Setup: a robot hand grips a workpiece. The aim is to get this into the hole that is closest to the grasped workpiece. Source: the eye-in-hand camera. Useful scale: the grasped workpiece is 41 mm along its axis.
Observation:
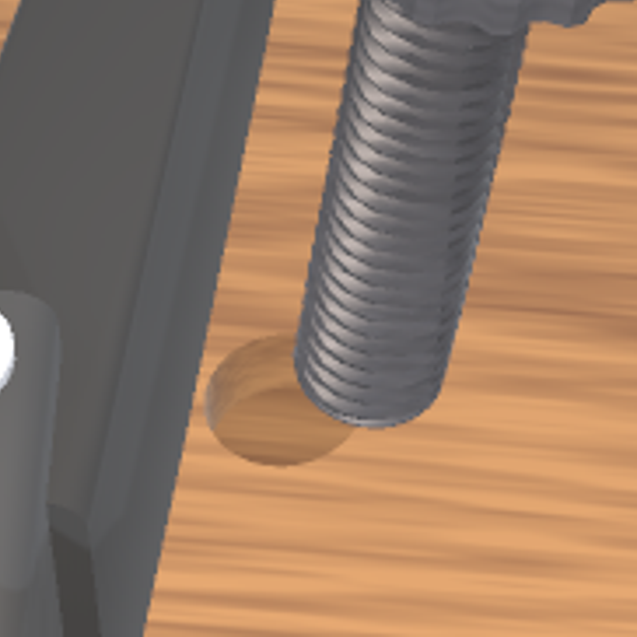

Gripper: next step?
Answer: Tilt the workpiece's rear end 8° to the left, pivoting on its tip. Shift the workpiece 4.5 mm to the left and 5.3 mm further from the camera. Then slide it straight in.
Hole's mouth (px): (284, 399)
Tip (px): (368, 367)
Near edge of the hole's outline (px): (286, 466)
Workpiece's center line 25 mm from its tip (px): (440, 31)
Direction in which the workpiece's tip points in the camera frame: [-0.17, 0.77, 0.62]
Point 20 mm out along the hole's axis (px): (271, 150)
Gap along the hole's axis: 9.2 mm
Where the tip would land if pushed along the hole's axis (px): (371, 476)
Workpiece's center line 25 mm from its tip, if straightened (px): (361, 26)
